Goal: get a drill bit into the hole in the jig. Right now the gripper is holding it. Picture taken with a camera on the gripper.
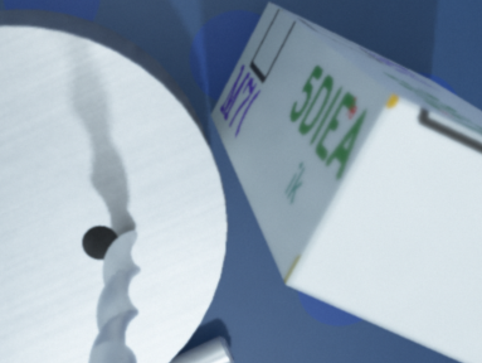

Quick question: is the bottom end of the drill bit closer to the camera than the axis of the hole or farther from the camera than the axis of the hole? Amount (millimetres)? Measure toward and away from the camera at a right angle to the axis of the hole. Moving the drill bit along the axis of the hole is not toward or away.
Closer, 0.4 mm
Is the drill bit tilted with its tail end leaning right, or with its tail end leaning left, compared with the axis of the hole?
Left
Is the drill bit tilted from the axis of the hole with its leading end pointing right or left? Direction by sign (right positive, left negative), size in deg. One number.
3
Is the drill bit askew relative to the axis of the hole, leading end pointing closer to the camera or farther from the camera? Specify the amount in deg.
Farther, 1°
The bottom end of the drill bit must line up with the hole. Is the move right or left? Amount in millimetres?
Left, 4.9 mm
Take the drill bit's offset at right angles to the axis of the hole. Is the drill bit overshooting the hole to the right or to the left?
right
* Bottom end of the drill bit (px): (124, 243)
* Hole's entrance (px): (100, 242)
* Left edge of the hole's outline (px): (81, 243)
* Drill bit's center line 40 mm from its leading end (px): (115, 332)
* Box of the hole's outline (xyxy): [81, 225, 119, 260]
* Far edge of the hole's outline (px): (100, 260)
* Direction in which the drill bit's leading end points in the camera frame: [0.04, -0.24, 0.97]
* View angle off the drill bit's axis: 21°
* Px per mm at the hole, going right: 4.9
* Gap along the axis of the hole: 1.7 mm
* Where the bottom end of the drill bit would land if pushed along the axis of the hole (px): (124, 240)
